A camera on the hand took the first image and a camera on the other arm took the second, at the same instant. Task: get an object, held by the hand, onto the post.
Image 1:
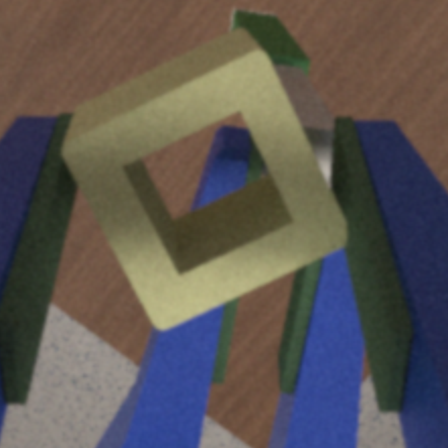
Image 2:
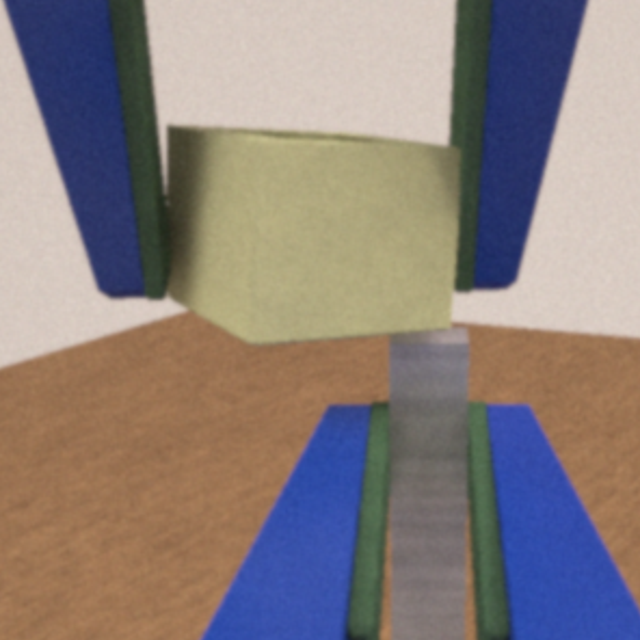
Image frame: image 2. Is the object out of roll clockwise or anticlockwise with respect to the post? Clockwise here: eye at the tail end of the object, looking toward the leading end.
anticlockwise
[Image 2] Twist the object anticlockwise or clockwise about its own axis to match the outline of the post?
clockwise
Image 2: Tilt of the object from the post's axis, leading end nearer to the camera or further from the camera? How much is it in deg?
further, 1°
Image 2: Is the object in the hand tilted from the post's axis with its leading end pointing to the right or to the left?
left
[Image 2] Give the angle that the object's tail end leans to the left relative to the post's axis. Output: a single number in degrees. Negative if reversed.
-4
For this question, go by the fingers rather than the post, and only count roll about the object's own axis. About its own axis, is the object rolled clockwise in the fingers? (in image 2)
no
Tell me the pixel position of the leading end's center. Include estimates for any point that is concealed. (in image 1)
(198, 150)
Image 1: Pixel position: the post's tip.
(304, 159)
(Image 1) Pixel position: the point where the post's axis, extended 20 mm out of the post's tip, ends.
(323, 205)
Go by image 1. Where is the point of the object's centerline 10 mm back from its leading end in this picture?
(203, 172)
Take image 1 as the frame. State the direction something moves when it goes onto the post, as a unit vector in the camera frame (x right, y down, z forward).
[0.04, -0.21, 0.98]
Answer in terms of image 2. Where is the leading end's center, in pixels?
(305, 313)
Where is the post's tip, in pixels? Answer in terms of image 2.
(428, 335)
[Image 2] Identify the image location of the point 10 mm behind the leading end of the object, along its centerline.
(309, 221)
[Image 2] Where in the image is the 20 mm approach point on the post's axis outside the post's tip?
(429, 147)
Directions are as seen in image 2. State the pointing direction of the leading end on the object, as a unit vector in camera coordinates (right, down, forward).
[-0.07, 0.95, 0.30]
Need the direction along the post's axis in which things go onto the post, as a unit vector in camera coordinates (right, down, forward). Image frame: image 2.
[0.00, 0.96, 0.29]
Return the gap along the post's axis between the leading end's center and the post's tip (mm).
2.4 mm
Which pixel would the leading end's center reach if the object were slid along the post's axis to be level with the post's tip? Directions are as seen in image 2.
(306, 335)
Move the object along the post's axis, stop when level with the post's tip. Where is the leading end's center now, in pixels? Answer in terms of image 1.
(198, 145)
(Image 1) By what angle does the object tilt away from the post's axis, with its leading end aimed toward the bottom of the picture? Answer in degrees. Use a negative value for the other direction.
-1
